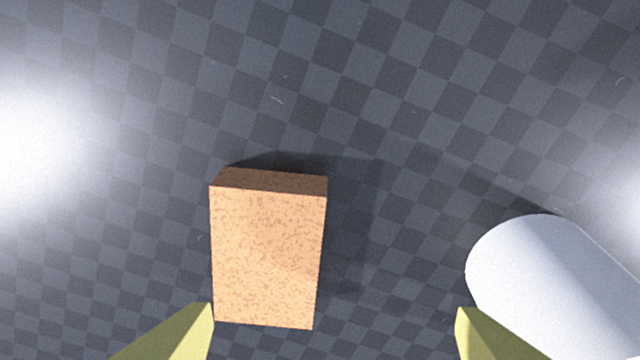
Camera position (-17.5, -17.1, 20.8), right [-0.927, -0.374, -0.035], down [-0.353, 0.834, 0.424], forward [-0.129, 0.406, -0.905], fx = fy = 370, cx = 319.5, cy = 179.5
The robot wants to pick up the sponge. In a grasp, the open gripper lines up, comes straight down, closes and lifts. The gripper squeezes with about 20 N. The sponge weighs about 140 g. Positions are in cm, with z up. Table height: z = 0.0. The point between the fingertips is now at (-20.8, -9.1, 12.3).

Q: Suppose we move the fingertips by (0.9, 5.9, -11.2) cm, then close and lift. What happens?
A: A finger hits the sponge on the way in.

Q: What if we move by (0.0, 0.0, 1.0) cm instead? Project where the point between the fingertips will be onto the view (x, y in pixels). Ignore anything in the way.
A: (332, 342)

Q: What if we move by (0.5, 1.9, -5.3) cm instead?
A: (306, 252)

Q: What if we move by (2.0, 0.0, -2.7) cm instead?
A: (281, 242)
